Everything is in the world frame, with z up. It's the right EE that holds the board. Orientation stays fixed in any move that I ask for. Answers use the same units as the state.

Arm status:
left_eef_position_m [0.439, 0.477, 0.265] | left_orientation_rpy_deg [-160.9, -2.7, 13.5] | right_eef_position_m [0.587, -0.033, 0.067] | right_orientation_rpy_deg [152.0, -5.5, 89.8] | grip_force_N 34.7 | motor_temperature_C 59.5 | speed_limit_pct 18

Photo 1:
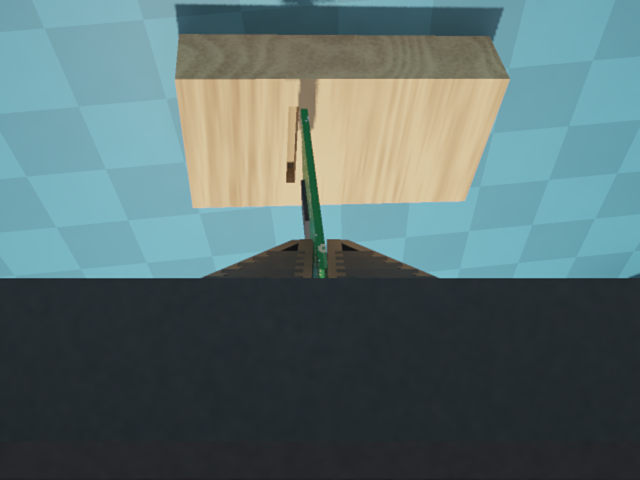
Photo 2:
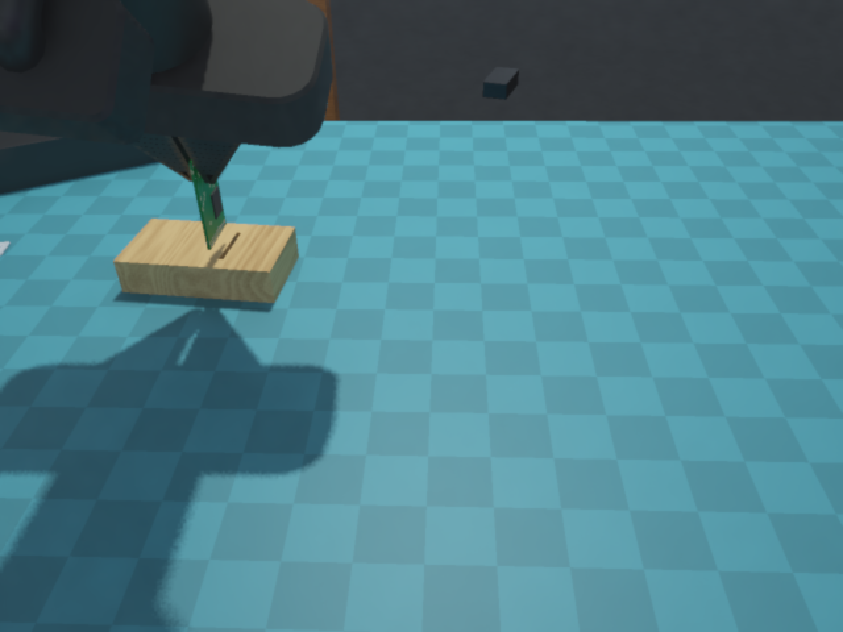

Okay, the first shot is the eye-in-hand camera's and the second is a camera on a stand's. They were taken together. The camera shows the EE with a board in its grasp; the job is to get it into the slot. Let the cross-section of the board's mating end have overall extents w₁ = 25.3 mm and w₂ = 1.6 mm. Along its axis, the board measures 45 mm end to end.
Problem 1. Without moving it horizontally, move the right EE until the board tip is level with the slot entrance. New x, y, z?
[0.587, -0.033, 0.058]
